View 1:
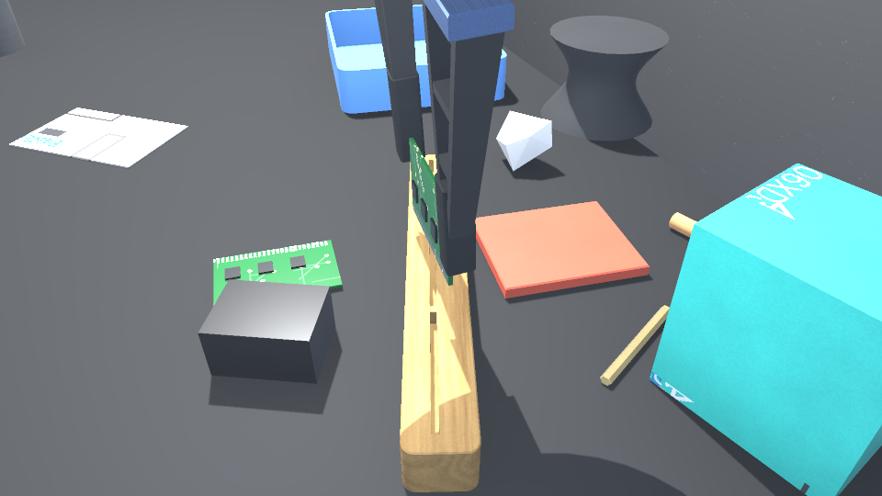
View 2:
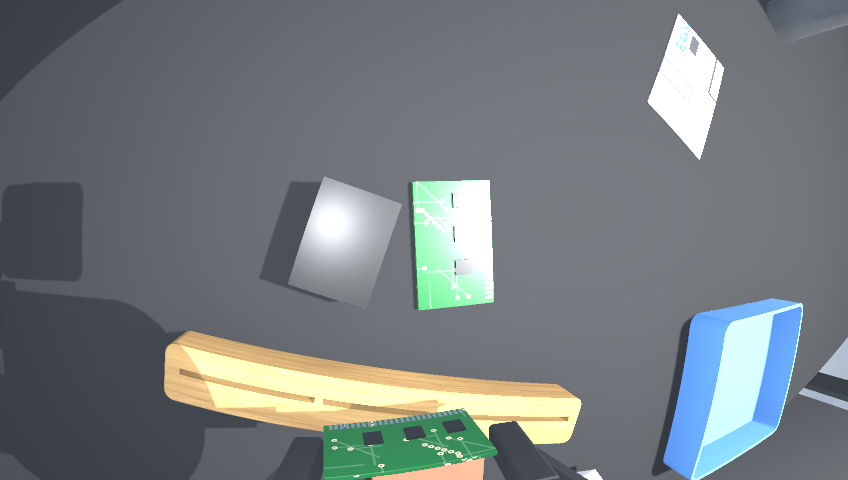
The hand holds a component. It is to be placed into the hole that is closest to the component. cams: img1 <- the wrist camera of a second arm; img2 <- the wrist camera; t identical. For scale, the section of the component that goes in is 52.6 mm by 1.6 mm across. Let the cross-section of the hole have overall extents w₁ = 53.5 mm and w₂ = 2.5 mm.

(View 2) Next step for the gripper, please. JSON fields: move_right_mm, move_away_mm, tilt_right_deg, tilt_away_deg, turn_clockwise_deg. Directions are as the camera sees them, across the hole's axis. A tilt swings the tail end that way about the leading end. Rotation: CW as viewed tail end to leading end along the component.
{"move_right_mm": -0.1, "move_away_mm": 0.4, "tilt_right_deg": 0, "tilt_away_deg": 1, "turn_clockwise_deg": 15}
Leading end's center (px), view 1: (431, 244)
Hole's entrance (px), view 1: (432, 261)
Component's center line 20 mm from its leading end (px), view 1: (429, 201)
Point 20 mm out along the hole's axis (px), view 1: (432, 220)
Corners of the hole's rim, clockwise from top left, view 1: (428, 223), (434, 223), (436, 306), (429, 306)
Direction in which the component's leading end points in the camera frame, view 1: [0.02, 0.80, 0.61]
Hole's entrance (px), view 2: (391, 410)
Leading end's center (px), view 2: (395, 420)
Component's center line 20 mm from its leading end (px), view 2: (405, 446)
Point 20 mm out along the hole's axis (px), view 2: (400, 436)
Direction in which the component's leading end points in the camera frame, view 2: [-0.23, -0.03, 0.97]
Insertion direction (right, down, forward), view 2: [-0.23, -0.04, 0.97]
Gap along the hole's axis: 0.86 cm
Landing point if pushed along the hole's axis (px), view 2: (391, 409)
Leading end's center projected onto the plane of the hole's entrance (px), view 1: (431, 261)
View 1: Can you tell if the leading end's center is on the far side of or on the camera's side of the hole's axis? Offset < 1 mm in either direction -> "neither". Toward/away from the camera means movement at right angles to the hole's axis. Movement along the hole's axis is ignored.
neither
